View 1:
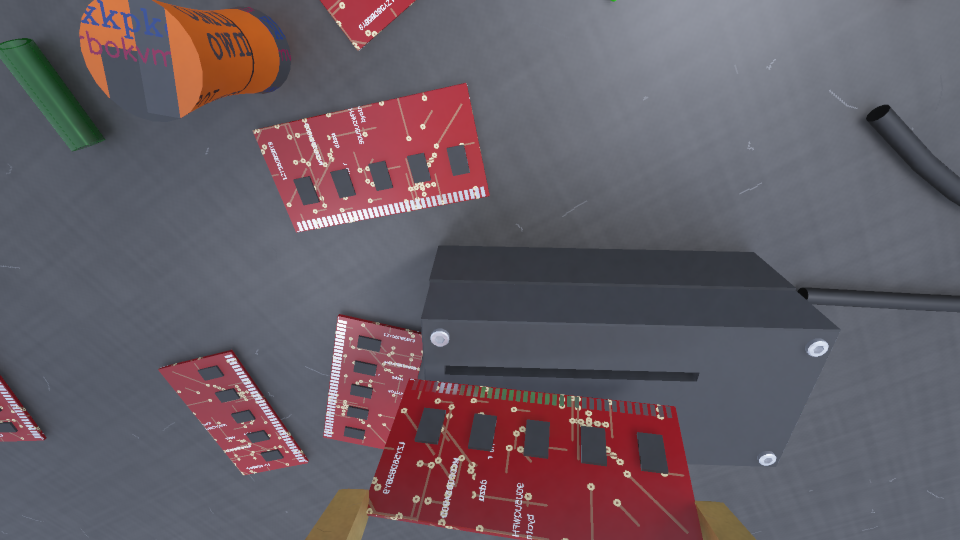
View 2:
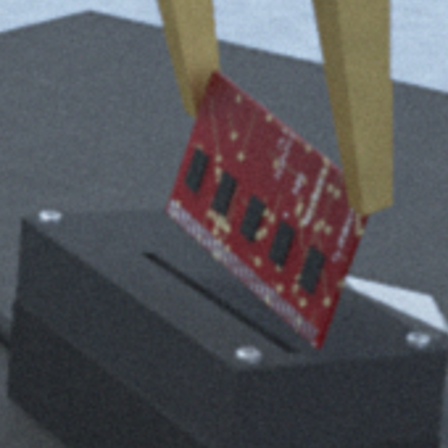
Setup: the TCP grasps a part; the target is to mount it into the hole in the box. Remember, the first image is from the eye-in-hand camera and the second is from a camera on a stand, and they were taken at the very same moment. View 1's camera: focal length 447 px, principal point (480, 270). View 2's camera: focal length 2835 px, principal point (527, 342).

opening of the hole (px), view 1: (570, 373)
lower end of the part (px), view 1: (536, 393)
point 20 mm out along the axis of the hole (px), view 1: (581, 424)
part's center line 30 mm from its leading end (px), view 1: (527, 500)
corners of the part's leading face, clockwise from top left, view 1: (414, 378), (669, 405), (667, 408), (415, 382)
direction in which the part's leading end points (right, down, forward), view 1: [0.16, -0.61, 0.78]
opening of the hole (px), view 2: (217, 301)
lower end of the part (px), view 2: (240, 277)
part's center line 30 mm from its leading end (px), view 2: (279, 163)
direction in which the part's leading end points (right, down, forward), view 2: [-0.34, 0.89, 0.31]
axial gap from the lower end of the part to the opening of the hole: 9.6 mm
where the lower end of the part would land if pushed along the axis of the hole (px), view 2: (236, 316)
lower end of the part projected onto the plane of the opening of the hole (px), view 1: (533, 370)

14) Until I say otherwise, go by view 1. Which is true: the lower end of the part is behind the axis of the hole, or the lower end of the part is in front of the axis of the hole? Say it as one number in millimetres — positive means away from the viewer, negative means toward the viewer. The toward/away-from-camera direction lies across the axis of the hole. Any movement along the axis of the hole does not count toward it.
-3.2

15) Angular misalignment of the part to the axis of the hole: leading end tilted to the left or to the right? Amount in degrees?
right, 9.5°

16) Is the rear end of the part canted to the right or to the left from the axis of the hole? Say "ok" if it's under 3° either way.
left

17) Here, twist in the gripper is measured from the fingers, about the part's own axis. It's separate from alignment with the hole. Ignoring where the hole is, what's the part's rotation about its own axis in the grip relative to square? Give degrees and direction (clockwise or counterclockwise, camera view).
3.0° counterclockwise

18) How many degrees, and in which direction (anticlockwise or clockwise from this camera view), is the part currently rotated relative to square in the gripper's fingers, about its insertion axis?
3.0°, anticlockwise

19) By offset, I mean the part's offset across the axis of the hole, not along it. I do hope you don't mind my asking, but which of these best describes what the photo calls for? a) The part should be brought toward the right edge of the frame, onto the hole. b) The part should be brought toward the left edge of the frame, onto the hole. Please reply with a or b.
a

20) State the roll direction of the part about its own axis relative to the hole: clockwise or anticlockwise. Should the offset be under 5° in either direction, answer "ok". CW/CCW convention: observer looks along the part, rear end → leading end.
ok

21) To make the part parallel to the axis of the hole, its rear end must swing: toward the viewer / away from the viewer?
toward

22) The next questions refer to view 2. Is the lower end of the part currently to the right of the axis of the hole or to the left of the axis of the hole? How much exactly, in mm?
right, 4.8 mm

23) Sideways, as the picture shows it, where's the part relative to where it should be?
Too far right
